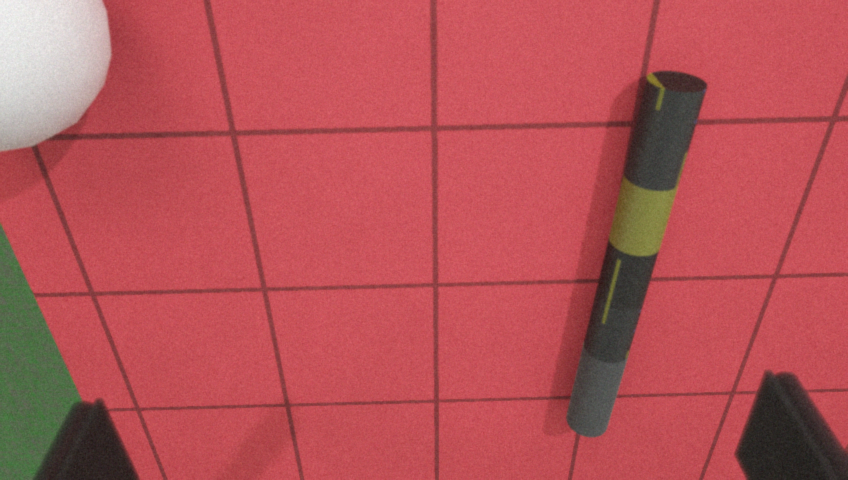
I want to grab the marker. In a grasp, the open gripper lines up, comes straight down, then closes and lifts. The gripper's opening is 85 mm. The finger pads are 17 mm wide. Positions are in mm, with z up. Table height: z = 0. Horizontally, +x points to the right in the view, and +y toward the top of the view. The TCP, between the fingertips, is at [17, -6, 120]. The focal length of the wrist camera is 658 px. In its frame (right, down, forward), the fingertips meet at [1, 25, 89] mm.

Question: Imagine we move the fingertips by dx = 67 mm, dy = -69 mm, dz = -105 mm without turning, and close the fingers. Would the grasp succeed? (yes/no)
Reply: no

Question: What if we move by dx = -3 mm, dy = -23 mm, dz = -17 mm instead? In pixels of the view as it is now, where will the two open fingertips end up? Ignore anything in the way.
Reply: [172, 444] and [649, 424]

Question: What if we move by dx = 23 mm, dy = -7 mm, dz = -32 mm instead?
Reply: [324, 318] and [790, 298]
